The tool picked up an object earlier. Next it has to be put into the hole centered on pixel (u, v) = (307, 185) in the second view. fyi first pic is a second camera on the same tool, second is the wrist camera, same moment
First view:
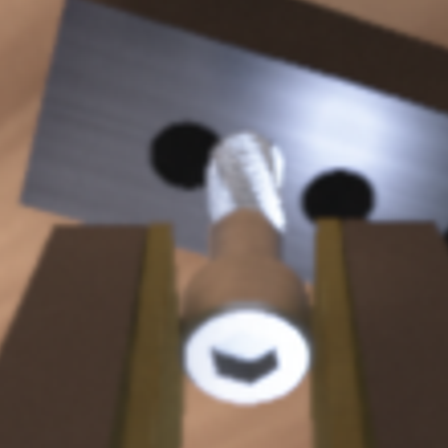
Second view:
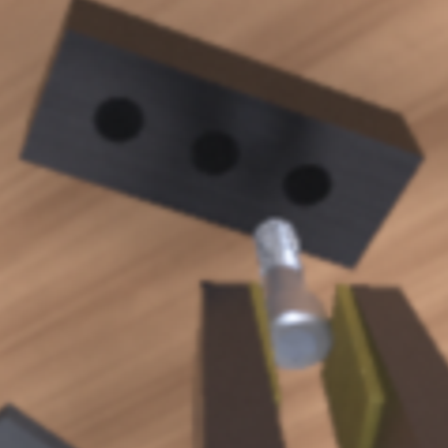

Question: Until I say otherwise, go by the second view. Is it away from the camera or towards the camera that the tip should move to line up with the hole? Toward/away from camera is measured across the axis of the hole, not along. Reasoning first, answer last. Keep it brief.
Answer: The second view: tip at (274, 237), hole at (307, 185)
The first view: tip at (245, 161), hole at (188, 156)
Let g be the gap along the axis, d the offset away from the second view's camera, and s the offset to the right in the second view
s ≈ -6.6 mm
In the second view it looks 6.0 mm out along the axis: 0.53 g + 0.85 d + 0.04 s = 6.0
In the first view it looks -0.1 mm out along the axis: 0.53 g - 0.77 d + 0.35 s = -0.1
Solving: g = 7.8 mm, d = 2.5 mm
Final answer: Towards
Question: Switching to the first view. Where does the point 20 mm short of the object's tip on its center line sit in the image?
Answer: (245, 313)
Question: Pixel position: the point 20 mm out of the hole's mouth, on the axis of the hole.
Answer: (177, 291)
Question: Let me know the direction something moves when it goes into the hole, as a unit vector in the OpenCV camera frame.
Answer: [0.00, -0.69, 0.72]
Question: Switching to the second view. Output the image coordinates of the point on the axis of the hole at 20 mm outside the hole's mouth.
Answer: (329, 260)
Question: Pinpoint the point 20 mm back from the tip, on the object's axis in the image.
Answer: (291, 321)
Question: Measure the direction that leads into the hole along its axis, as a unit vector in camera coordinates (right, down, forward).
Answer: [0.02, -0.55, 0.83]
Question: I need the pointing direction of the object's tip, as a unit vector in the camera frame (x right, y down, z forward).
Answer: [0.02, -0.55, 0.83]
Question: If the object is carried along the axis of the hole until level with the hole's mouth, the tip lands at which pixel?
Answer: (268, 209)
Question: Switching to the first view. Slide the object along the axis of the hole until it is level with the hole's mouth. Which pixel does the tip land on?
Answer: (245, 114)
